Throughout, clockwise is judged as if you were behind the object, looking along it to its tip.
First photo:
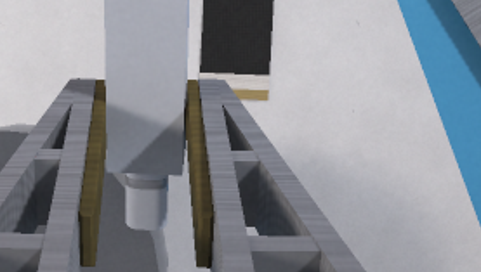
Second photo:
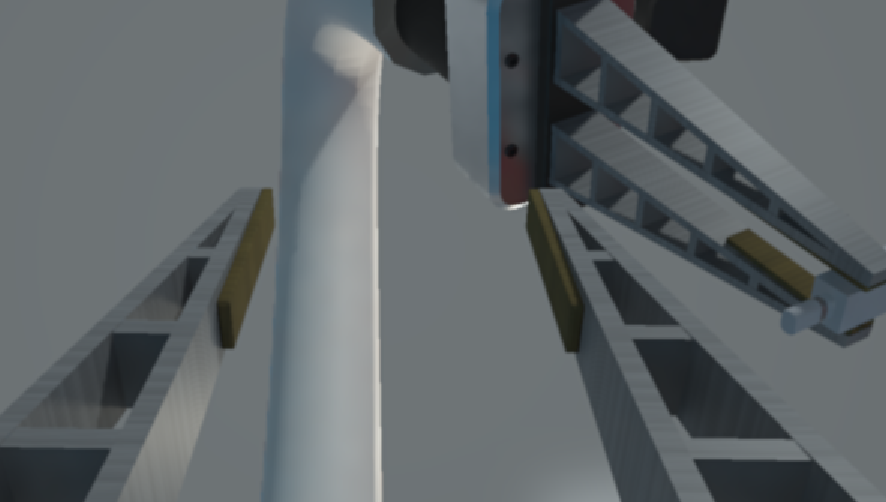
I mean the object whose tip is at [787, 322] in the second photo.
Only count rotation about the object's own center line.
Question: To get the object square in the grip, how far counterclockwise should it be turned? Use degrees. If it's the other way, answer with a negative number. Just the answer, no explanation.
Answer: 4.8
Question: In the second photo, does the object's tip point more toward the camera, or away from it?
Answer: Toward
